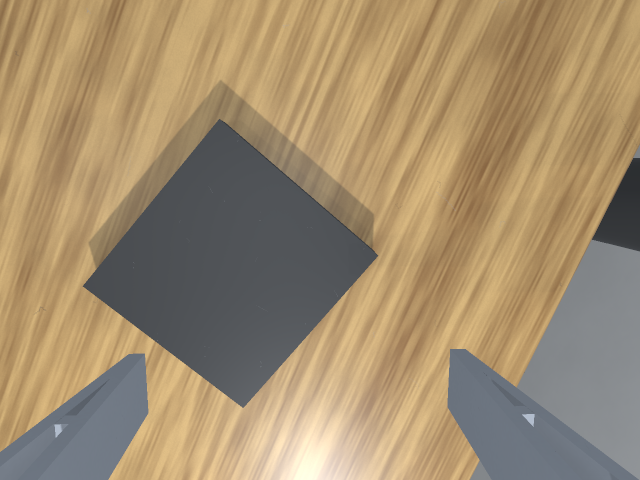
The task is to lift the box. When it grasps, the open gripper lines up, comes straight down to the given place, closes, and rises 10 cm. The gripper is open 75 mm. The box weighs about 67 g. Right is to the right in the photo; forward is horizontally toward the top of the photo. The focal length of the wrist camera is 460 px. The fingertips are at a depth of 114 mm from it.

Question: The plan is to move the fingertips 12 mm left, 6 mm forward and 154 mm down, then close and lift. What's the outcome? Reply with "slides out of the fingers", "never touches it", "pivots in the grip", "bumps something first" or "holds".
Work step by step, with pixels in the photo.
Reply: Open fingertips: [213, 249] and [343, 248]
Their height above the table: 8 mm
Way in: a finger hits the box at [208, 239].
Answer: bumps something first

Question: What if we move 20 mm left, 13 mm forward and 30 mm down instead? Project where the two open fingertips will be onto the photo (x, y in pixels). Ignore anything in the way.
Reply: [108, 297] and [355, 295]

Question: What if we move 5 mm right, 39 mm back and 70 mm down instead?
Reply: [219, 392] and [401, 388]

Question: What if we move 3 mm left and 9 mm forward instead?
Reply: [132, 347] and [438, 343]
